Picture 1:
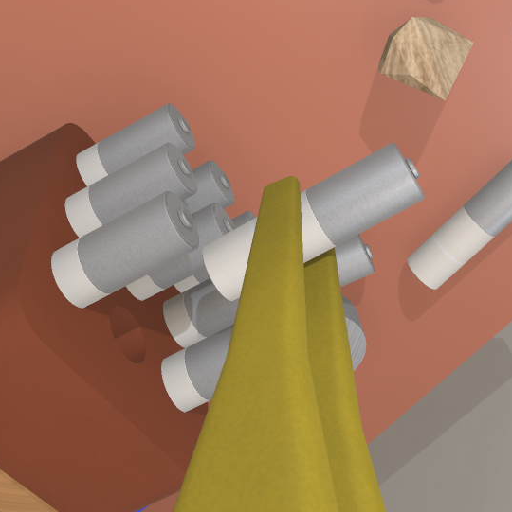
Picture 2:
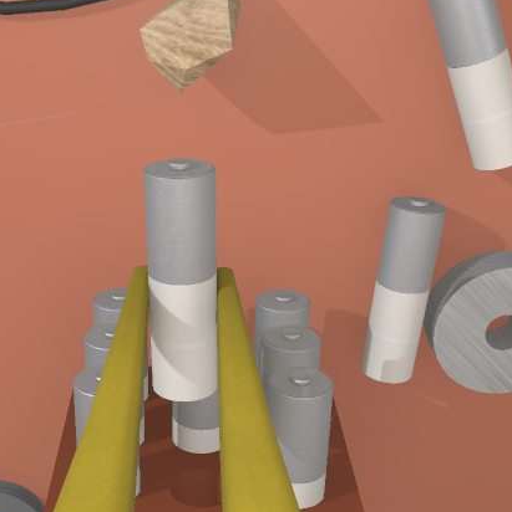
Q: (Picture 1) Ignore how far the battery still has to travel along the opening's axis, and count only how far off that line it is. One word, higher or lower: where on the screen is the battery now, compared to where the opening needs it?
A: higher
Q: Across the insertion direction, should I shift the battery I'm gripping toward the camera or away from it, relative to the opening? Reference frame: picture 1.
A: I should shift it away from the camera.
